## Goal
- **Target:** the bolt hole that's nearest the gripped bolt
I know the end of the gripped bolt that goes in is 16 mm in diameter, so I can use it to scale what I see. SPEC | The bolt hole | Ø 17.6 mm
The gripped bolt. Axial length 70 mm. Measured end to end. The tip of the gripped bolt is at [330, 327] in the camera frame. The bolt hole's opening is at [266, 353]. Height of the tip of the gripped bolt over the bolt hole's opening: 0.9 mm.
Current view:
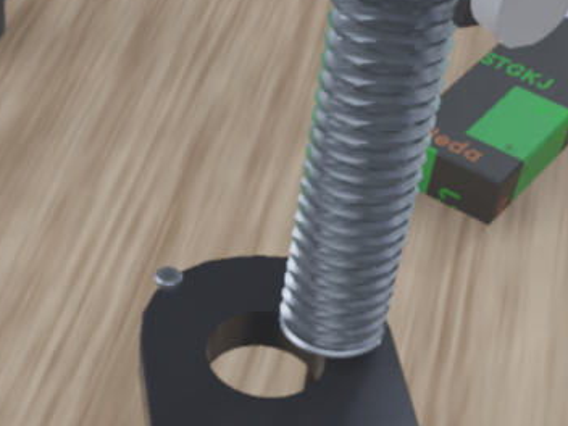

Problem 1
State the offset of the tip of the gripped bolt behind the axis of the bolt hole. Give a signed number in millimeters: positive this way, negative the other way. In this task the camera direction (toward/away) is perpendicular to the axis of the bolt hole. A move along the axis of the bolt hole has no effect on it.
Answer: 7
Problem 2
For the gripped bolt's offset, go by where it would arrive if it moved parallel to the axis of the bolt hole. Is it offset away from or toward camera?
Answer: Away
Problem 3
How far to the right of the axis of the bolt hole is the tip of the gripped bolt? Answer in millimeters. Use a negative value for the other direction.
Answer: 9
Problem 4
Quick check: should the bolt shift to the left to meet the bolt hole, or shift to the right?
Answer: It should shift to the left.
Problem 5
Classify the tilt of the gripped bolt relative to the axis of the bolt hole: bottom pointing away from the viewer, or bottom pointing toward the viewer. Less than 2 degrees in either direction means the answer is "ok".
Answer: toward
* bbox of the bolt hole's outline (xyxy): [206, 311, 325, 396]
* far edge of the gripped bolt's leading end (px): [334, 298]
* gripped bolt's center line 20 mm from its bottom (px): [354, 210]
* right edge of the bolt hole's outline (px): [324, 362]
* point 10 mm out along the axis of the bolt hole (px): [273, 302]
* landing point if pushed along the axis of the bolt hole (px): [329, 331]
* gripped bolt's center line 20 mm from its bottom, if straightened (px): [352, 220]
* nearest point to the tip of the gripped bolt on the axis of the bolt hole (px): [266, 348]
